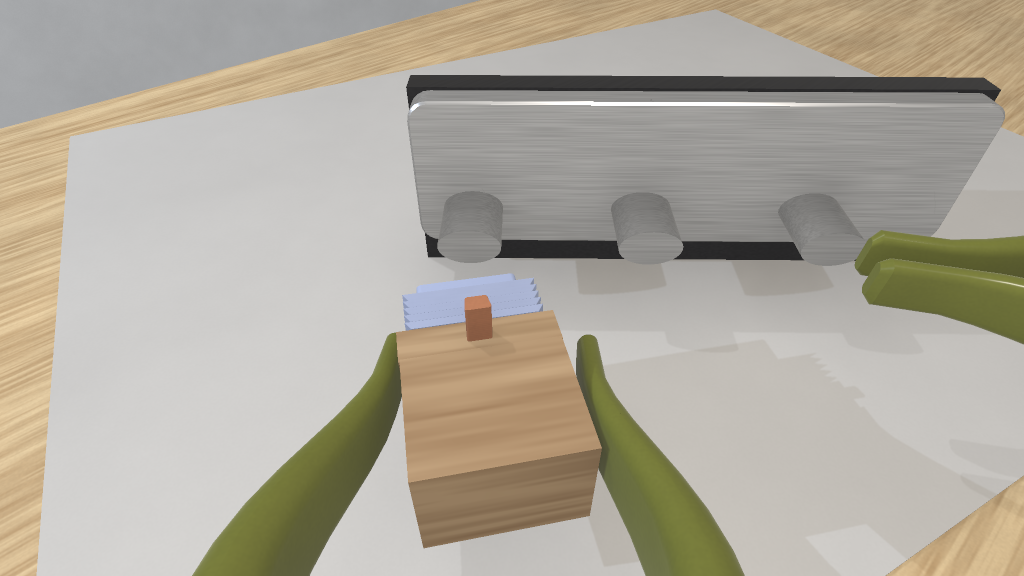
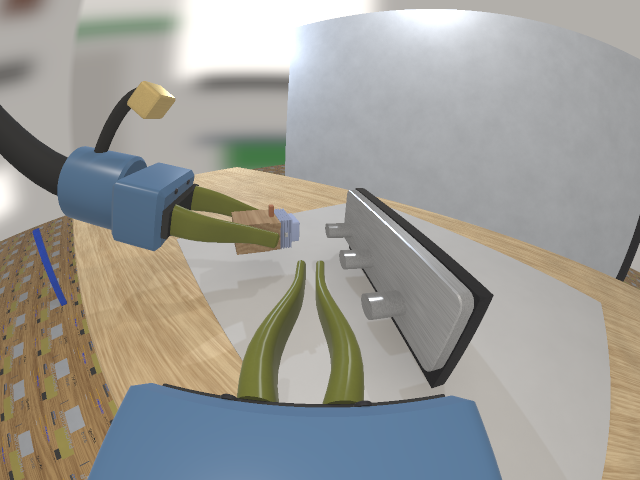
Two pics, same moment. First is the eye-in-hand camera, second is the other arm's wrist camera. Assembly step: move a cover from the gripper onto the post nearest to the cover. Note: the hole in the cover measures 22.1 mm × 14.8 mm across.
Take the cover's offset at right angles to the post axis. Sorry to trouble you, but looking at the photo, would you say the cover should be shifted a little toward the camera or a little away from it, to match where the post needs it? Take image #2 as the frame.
away
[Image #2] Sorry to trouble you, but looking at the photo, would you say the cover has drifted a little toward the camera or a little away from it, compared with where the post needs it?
toward
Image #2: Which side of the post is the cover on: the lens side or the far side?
the lens side
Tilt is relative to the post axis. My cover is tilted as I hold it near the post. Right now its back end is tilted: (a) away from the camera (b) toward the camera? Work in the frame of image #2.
b
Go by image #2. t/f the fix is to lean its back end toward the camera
false
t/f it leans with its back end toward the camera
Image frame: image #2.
true
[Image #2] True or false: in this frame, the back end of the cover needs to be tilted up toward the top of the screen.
True
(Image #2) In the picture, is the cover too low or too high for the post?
It's too high in the picture.
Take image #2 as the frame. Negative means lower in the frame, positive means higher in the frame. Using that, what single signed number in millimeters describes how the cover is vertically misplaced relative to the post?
+4.4 mm
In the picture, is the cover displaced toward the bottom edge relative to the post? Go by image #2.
No
